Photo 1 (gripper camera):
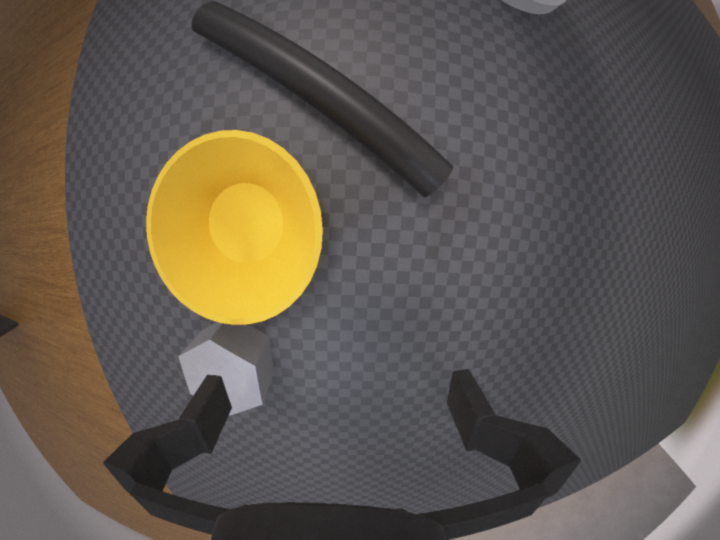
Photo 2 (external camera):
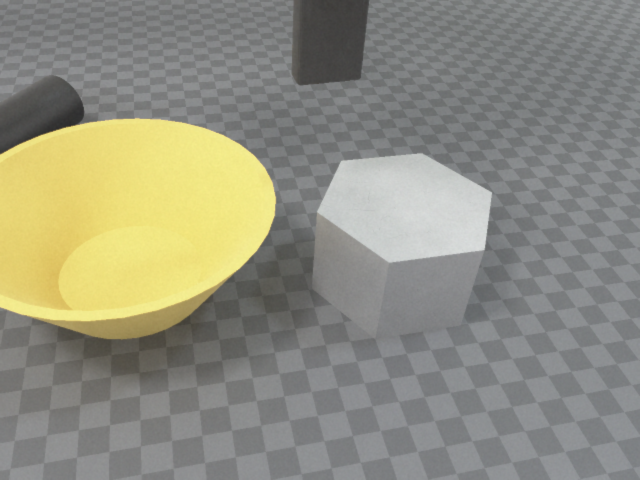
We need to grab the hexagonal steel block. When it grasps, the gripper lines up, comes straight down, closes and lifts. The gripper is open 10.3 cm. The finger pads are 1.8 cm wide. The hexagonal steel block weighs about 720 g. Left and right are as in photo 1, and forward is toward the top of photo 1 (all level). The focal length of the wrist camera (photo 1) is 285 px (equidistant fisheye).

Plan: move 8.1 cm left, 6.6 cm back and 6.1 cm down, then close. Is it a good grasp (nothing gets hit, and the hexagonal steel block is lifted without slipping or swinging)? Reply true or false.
false

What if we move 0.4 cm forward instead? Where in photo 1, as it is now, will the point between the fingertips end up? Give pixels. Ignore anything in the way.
(336, 389)

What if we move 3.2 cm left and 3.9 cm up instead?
(241, 461)

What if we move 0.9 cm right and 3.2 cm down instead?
(354, 357)

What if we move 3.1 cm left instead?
(268, 394)

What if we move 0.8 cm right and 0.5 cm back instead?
(354, 404)

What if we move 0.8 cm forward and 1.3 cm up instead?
(333, 403)

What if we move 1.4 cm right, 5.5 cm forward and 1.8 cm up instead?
(374, 296)

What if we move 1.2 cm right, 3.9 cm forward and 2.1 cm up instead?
(367, 348)
